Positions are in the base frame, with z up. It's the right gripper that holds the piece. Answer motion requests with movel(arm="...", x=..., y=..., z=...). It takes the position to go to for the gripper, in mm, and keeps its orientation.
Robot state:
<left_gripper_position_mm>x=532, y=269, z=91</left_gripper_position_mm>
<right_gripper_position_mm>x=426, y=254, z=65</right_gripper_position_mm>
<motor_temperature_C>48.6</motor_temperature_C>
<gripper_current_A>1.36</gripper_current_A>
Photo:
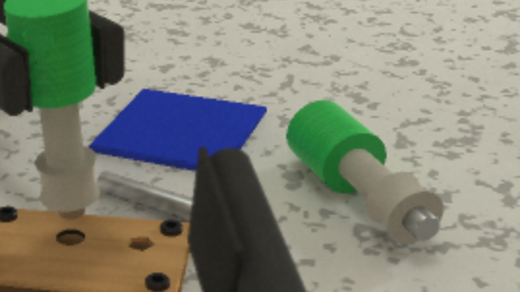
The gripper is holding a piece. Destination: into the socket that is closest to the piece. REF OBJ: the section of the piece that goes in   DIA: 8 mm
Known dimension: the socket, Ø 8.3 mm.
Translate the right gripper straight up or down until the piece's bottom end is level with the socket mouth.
movel(arm="right", x=426, y=254, z=55)
